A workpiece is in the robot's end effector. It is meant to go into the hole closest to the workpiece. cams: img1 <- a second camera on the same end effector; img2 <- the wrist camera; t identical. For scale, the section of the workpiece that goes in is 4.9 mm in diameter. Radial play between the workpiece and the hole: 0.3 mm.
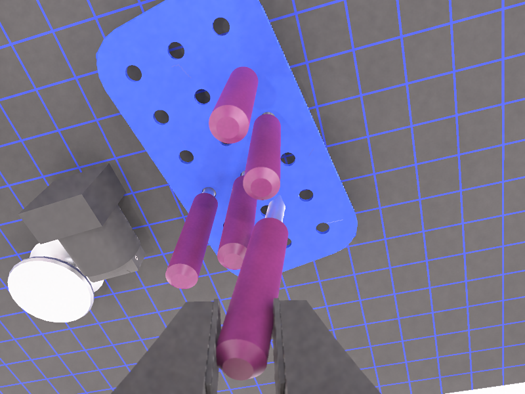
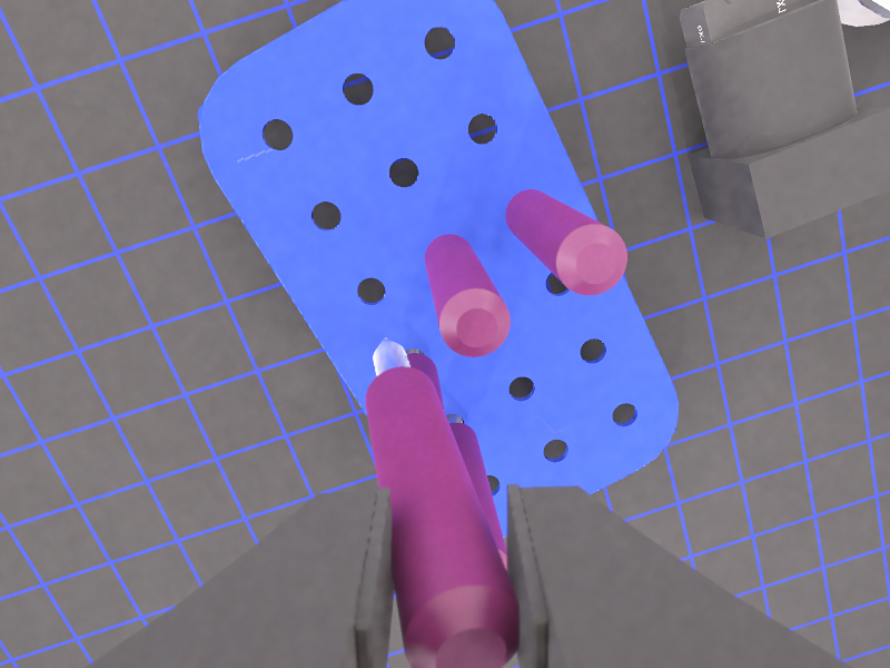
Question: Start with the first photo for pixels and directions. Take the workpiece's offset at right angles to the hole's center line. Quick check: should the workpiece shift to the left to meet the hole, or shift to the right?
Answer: It should shift to the right.
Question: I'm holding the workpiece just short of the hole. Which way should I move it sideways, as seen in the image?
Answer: Right.
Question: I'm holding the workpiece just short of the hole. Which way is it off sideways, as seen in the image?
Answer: Left.
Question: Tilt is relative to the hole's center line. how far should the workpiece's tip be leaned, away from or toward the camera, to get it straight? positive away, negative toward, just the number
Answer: -2.9°
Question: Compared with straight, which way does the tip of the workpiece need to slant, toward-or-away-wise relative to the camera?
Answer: Toward the camera
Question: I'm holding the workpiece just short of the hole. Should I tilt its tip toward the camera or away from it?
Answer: Toward the camera.
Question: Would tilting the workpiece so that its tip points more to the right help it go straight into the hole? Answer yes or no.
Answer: no
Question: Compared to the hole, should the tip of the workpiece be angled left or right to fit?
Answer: Left.
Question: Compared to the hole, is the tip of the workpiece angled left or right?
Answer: Right.
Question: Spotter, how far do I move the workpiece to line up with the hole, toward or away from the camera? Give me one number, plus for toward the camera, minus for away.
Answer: -1 mm
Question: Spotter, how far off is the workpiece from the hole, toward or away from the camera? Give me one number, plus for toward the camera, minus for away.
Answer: +1 mm
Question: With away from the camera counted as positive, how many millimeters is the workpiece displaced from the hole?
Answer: -1 mm
